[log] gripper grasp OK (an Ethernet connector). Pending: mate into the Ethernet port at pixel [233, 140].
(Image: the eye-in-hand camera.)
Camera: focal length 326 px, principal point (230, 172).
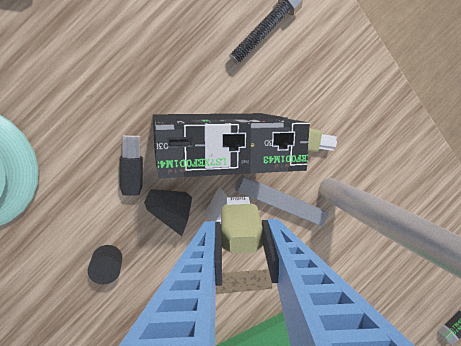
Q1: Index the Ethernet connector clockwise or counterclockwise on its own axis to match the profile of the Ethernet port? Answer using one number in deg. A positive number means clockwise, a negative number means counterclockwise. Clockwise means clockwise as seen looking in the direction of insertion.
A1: 3
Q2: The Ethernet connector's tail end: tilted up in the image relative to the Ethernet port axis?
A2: no
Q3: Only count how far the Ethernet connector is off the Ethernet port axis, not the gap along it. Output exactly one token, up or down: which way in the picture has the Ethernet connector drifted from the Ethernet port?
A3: down
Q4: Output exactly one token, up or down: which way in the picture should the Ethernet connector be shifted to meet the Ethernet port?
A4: up
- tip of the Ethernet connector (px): (237, 202)
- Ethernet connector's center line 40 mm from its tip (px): (242, 241)
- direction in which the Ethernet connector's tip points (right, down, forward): [-0.03, -0.32, 0.95]
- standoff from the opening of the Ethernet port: 4 mm
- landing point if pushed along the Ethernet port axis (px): (235, 200)
